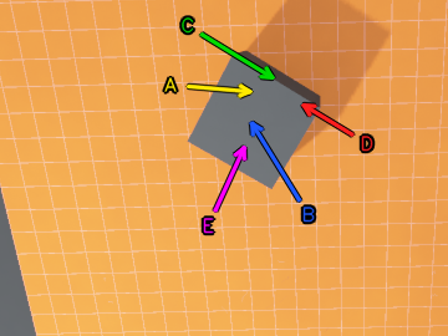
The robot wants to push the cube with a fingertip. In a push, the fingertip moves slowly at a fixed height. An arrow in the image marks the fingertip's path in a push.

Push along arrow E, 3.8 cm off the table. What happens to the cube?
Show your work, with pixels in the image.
The push goes from (215, 210) to (244, 147).
In the image, it goes mostly up.
The center of mass is at (258, 117).
The push's line passes through the center of mass.
Pushing up, through the center of mass, slides it with almost no turn.
Answer: It slides along with almost no turn.
